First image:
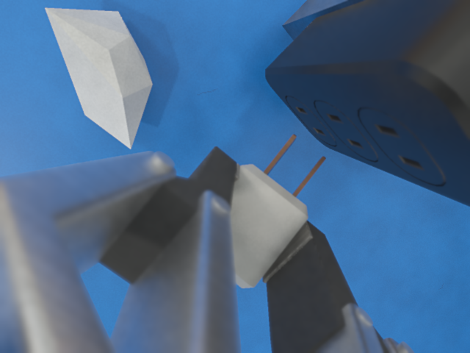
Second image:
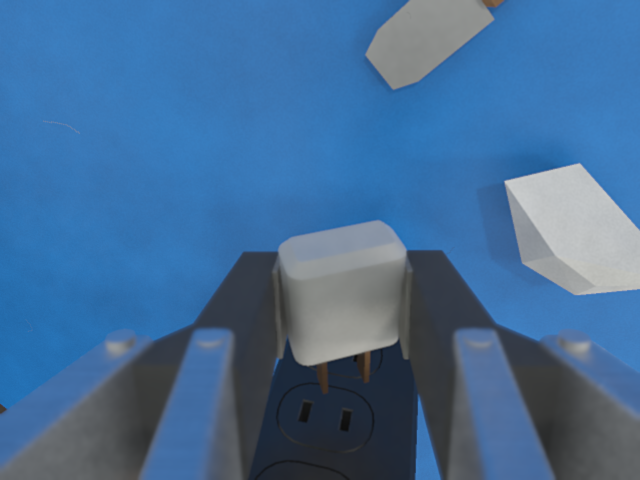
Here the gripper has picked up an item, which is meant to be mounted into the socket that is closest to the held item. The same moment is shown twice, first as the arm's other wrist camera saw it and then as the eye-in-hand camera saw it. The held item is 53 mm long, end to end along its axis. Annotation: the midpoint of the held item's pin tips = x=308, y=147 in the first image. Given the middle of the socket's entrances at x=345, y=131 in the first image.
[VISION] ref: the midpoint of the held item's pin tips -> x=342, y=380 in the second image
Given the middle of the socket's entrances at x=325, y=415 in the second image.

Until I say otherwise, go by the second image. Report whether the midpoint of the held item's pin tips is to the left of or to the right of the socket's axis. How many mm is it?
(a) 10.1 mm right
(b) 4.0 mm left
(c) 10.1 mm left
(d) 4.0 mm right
d
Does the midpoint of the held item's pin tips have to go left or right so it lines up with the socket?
left
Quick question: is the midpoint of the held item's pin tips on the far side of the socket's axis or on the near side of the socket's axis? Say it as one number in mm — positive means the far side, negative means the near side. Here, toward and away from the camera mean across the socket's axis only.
3.6
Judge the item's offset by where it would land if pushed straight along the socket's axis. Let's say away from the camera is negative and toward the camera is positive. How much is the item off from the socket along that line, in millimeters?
-3.6 mm
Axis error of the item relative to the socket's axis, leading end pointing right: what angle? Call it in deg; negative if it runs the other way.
5
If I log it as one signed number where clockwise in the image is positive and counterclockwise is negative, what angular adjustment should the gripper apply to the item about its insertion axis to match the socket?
28°
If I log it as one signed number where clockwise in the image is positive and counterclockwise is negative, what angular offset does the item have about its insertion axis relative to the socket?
-28°
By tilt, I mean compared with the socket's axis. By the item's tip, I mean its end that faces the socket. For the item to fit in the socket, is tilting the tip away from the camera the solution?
No
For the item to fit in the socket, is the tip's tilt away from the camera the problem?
Yes
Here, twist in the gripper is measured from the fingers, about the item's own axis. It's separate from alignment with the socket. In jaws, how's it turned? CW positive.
-18°
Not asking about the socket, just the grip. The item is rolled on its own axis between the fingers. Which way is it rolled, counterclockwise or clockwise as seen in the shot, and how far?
Counterclockwise, 18°
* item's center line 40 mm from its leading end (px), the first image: x=239, y=235
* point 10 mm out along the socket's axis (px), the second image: x=327, y=393
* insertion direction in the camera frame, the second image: [-0.07, 0.85, 0.52]
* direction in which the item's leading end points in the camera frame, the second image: [0.03, 0.80, 0.60]
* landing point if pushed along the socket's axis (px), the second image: x=339, y=407
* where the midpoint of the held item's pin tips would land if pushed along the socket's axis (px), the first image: x=333, y=122
